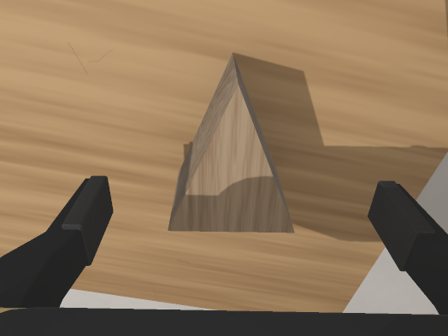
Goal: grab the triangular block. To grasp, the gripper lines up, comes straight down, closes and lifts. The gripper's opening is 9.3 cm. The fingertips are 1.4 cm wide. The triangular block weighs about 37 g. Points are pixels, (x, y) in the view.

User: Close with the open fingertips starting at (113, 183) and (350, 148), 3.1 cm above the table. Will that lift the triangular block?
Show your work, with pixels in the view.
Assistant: Way in: clear.
The fingers overlap it by 1.0 cm from their tips.
Width at the pads: 3.6 cm
Once gripped, the pads press on it about 20° from head-on.
Weight: about 37 g
Center of mass: (231, 160), 0.4 cm horizontally from the middle of where it's gripped
The pads can hold that.
Answer: Yes.
